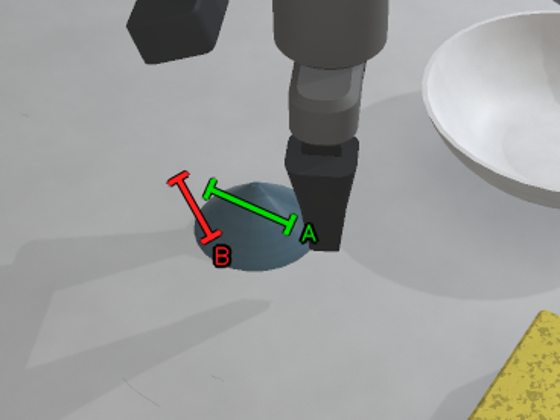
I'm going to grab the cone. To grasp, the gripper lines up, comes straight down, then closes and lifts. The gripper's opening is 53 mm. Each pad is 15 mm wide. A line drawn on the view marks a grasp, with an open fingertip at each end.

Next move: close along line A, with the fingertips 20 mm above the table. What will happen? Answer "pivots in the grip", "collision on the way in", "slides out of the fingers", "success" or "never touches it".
slides out of the fingers
